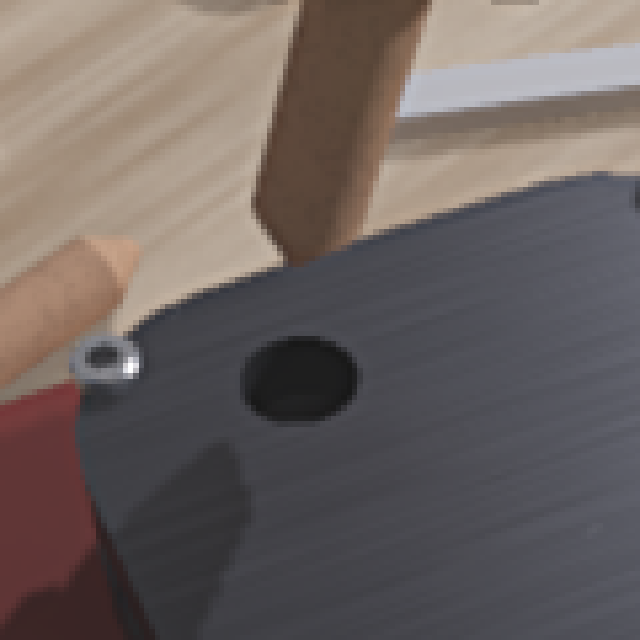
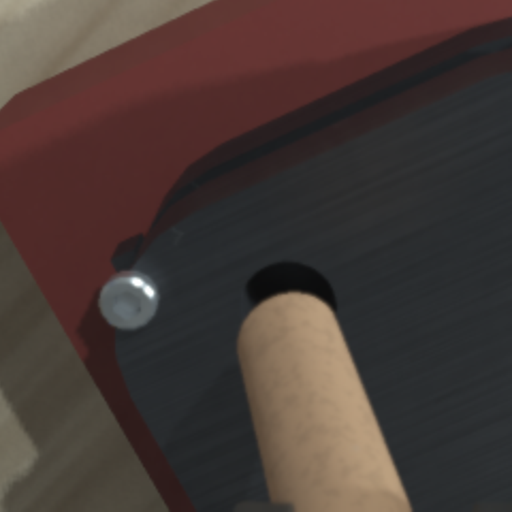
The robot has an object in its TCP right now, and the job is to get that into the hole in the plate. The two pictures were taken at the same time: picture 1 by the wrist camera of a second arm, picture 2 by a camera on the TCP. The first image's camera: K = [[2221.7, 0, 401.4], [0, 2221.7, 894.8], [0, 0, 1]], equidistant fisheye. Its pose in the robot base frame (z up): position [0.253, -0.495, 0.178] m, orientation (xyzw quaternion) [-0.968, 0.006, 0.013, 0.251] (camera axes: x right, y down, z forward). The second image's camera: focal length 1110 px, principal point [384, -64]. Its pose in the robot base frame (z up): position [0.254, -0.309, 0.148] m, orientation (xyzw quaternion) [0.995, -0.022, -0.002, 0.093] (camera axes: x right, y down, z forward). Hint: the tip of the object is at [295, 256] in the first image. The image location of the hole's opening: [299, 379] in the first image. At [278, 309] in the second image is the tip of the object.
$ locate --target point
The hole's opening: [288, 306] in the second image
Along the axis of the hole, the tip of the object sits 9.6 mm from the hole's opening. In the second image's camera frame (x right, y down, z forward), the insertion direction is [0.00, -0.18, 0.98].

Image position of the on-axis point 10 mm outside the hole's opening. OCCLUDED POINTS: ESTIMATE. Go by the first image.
[291, 296]

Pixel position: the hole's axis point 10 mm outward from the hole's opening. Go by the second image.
[279, 359]

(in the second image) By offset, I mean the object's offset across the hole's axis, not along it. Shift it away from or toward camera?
Away

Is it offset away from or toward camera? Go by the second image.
Toward

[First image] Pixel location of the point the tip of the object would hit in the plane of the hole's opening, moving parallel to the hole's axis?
[302, 336]

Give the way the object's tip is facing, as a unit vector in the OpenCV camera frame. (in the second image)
[-0.25, -0.19, 0.95]

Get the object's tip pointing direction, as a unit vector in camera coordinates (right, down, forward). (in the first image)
[-0.22, 0.45, 0.86]

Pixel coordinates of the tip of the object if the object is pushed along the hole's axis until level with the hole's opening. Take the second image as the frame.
[287, 261]

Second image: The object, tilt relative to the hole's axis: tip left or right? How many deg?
Left, 14°

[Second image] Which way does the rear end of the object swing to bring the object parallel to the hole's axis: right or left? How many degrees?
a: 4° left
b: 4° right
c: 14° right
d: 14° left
d

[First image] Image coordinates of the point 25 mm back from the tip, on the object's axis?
[357, 30]

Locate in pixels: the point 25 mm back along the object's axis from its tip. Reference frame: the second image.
[331, 479]
